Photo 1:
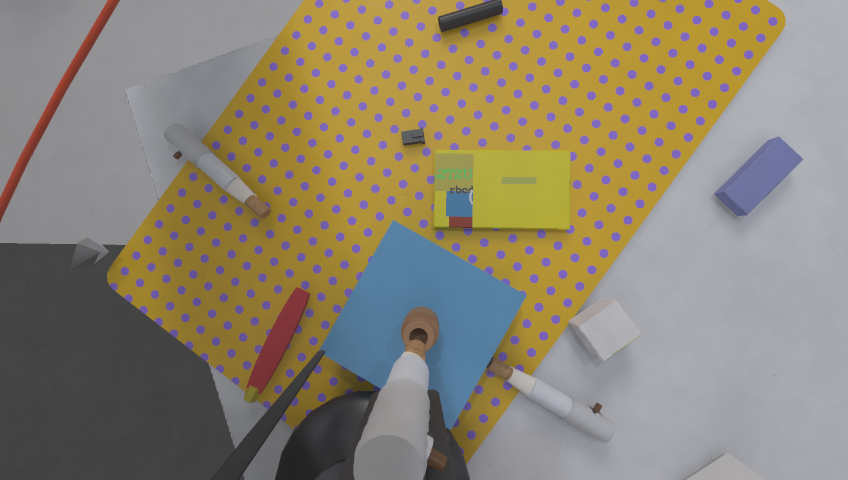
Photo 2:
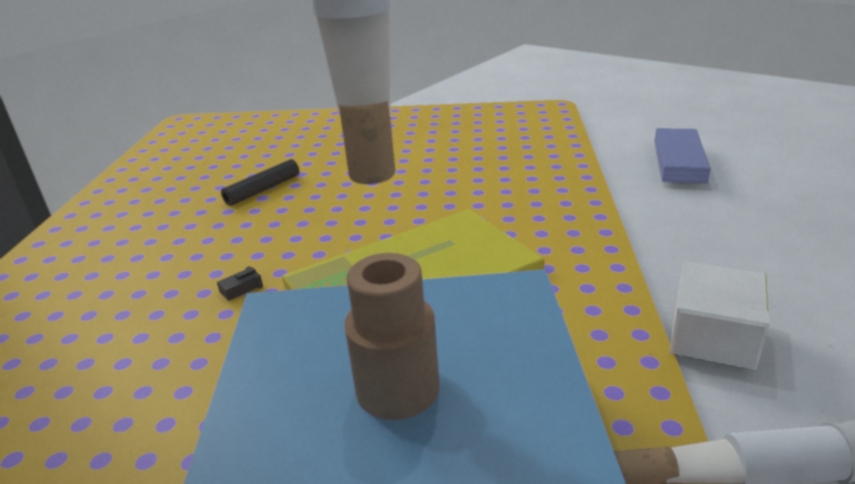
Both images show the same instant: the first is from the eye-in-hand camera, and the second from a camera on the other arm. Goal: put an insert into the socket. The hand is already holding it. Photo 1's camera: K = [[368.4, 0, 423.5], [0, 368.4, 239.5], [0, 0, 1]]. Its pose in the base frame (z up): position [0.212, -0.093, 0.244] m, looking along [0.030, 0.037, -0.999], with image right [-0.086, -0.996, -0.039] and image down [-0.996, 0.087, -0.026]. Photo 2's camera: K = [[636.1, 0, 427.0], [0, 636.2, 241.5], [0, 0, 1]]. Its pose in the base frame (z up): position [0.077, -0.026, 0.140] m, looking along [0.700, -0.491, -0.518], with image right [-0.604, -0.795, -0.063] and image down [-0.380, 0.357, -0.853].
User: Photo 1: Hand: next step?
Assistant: It's lined up and straight, so guide it straight in.

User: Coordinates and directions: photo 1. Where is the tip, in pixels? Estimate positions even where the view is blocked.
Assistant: (415,350)

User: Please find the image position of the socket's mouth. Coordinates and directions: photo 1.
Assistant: (418,337)

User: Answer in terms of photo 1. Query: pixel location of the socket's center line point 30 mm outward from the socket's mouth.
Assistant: (414,355)

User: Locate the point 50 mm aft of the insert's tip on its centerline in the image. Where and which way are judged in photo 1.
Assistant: (404,398)

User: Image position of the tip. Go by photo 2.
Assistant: (372,174)

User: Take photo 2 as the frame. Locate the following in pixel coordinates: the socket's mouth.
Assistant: (383,271)

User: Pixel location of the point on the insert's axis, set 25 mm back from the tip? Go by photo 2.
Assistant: (356,38)

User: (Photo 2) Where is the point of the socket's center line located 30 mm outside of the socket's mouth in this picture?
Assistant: (367,133)

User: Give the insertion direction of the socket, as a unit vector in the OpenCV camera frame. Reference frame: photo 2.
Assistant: [0.06, 0.85, 0.52]

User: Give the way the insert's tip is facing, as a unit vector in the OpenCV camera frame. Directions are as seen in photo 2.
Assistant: [0.06, 0.85, 0.52]

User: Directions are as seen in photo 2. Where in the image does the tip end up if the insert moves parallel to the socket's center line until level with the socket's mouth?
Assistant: (383,271)

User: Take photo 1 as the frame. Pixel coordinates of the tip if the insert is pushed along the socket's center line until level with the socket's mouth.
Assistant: (418,337)

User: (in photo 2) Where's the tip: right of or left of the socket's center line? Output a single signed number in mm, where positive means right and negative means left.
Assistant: 0

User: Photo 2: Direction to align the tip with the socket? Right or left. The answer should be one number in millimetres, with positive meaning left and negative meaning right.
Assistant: 0
